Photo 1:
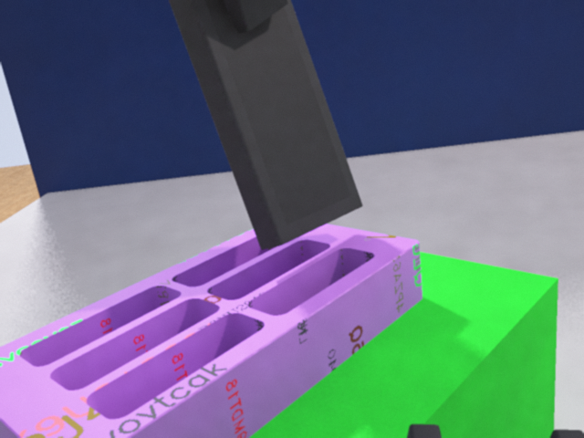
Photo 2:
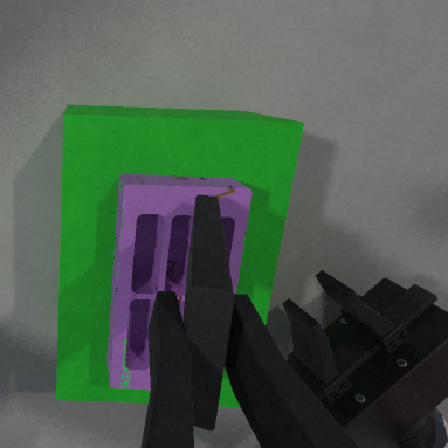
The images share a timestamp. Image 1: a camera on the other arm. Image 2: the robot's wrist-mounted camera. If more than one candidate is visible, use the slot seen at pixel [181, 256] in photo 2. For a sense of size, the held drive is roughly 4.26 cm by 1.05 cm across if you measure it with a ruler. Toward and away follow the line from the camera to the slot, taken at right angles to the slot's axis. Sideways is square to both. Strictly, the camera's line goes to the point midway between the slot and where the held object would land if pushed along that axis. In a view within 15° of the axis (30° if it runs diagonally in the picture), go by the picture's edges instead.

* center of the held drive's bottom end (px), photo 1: (314, 226)
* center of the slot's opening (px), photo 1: (272, 266)
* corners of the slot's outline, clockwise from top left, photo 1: (202, 291), (302, 238), (334, 245), (234, 302)
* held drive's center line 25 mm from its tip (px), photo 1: (289, 155)
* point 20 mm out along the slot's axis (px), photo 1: (263, 208)
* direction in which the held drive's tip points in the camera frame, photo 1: [0.34, 0.94, 0.08]
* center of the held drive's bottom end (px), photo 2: (202, 236)
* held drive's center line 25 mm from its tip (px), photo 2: (202, 257)
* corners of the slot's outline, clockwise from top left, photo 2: (172, 214), (200, 215), (190, 295), (163, 294)
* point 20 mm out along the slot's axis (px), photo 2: (193, 276)
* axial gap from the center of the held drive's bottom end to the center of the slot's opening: 9.0 mm
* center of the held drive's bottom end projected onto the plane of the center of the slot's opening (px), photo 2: (196, 228)
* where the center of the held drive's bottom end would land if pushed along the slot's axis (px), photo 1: (318, 251)
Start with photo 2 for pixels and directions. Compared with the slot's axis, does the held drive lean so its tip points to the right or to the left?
right
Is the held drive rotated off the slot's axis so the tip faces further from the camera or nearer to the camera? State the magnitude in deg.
further, 13 degrees
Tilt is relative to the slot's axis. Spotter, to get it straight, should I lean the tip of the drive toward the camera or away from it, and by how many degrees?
Toward the camera, 13°
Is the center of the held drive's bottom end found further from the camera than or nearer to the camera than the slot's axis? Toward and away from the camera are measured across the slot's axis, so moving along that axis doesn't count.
nearer
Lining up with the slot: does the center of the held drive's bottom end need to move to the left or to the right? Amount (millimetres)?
left, 14.4 mm
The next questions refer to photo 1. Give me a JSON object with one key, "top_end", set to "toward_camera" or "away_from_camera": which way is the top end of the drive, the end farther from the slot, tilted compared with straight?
{"top_end": "away_from_camera"}
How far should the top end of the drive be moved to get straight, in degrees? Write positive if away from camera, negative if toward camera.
-14°
